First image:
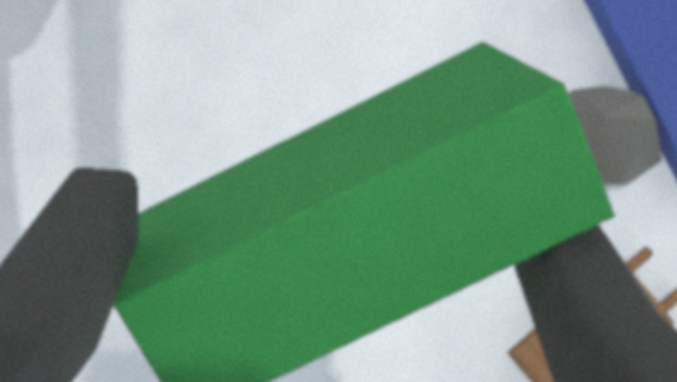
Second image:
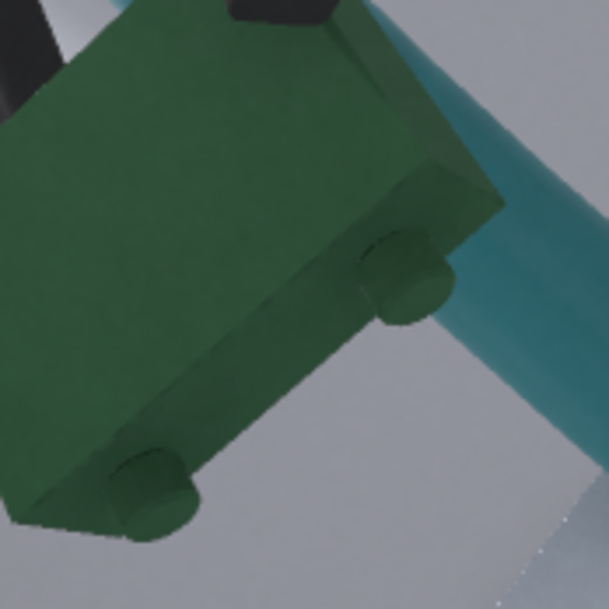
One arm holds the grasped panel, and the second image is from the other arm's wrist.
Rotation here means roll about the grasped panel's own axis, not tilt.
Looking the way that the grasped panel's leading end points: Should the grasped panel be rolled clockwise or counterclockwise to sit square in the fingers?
clockwise
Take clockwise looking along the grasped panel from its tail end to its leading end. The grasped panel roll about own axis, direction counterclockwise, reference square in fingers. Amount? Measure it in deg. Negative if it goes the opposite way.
+30
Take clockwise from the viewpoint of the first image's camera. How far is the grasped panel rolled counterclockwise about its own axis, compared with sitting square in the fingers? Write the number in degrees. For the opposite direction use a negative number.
+30
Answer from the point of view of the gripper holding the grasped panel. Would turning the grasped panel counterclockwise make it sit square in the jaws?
no
